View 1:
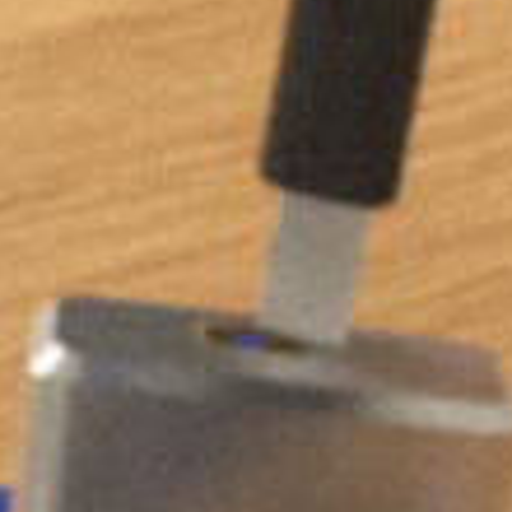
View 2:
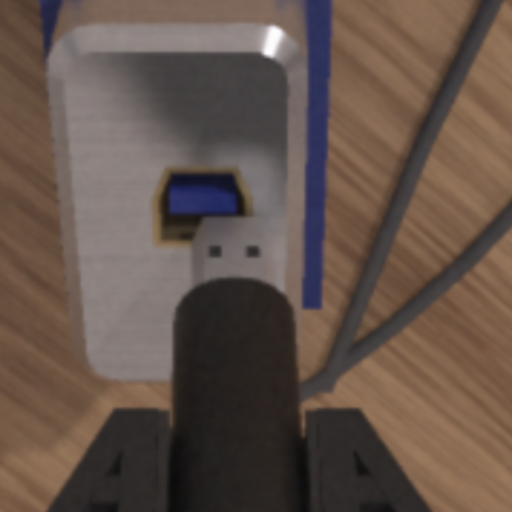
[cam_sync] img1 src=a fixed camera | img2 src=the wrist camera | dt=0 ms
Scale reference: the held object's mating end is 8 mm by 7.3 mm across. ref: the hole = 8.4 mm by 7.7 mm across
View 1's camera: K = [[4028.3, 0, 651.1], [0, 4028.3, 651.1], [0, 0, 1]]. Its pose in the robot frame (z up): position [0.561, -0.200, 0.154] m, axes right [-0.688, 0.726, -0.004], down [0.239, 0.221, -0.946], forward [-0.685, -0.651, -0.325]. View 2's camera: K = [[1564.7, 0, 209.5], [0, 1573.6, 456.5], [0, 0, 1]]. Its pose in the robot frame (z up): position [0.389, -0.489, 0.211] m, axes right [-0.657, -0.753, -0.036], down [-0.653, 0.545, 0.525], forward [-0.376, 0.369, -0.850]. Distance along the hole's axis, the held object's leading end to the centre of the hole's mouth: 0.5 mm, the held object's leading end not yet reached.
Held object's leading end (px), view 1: (299, 330)
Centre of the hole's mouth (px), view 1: (251, 338)
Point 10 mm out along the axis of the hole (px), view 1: (266, 220)
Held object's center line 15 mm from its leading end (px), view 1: (333, 155)
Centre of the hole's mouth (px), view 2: (202, 207)
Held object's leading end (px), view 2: (232, 246)
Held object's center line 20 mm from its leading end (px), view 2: (235, 383)
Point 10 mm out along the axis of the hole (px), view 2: (198, 266)
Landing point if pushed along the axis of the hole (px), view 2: (232, 243)
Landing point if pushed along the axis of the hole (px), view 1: (299, 335)
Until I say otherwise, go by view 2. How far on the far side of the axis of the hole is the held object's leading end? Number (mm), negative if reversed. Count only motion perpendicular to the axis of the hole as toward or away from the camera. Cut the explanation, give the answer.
3.9
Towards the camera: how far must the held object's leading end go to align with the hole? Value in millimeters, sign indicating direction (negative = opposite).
3.9
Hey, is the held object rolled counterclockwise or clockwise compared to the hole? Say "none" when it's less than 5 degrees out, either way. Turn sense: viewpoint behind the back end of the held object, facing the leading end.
none
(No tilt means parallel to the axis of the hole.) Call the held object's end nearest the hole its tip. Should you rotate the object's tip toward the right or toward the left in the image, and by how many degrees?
Toward the right, 2°
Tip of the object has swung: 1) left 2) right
1
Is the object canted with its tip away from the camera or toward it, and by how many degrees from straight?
Tip toward the camera, 3°
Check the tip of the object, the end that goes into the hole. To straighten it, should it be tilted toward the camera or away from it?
Away from it
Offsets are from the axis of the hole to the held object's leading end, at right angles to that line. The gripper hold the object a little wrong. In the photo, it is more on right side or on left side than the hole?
Right side
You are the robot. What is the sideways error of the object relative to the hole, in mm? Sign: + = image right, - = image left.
+3.1 mm
